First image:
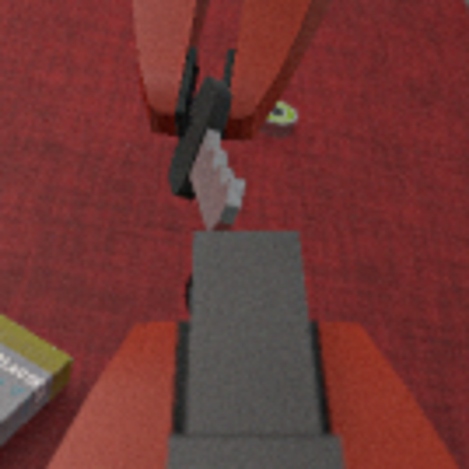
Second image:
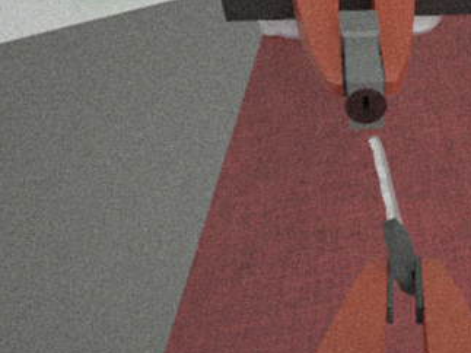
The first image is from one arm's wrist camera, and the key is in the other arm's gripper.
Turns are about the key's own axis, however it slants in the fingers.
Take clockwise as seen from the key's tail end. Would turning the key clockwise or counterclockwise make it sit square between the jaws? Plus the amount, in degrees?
clockwise, 19°

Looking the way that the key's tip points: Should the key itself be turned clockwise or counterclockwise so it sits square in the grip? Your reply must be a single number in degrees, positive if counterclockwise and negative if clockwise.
-19

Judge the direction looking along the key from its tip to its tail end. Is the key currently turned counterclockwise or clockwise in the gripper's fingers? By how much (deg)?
clockwise, 19°

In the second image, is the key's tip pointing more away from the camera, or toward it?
away

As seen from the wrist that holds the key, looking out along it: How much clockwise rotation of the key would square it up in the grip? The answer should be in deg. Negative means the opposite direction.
+19
